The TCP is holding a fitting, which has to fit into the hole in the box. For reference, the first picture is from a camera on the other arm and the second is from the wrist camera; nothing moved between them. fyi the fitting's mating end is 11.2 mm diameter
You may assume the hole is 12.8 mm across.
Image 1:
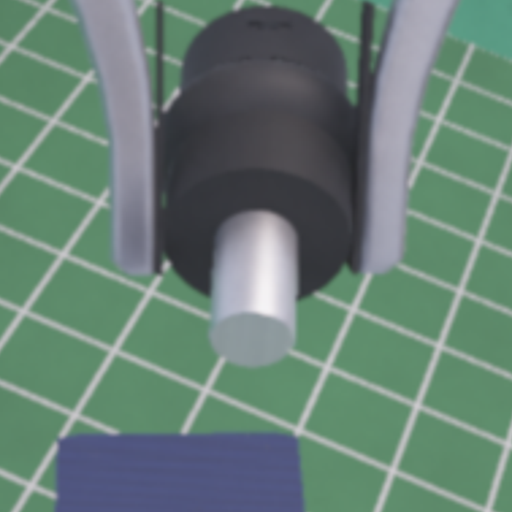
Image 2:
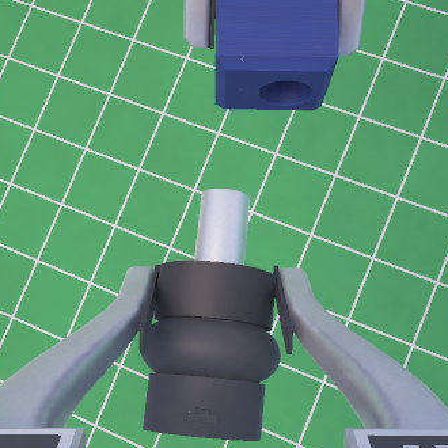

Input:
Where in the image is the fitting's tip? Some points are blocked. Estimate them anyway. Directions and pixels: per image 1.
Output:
(251, 339)
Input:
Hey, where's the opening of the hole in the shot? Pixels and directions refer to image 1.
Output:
(148, 491)
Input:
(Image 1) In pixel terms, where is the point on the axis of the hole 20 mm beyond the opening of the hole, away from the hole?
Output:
(146, 363)
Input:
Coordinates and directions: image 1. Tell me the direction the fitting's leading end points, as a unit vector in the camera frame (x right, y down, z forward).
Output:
[-0.07, 0.82, -0.57]
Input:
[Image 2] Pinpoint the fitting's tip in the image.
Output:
(226, 195)
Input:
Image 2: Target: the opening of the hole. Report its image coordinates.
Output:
(285, 93)
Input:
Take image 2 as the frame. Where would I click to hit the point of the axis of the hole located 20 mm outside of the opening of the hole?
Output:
(286, 175)
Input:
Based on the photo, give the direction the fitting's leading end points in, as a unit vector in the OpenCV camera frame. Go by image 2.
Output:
[0.09, -0.98, 0.20]
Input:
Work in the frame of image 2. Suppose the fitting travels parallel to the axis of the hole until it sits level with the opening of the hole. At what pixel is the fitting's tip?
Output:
(226, 94)
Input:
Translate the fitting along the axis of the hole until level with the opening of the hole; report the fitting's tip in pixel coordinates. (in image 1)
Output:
(263, 495)
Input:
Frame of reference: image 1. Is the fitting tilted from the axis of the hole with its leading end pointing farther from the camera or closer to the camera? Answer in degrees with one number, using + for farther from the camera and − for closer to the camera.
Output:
-1
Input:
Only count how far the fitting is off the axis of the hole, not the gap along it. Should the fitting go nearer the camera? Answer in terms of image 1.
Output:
Yes
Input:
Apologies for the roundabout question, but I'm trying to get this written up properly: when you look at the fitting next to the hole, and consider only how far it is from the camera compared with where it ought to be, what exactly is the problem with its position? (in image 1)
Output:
It's too far from the camera
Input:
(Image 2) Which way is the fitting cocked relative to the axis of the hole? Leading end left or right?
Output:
Right
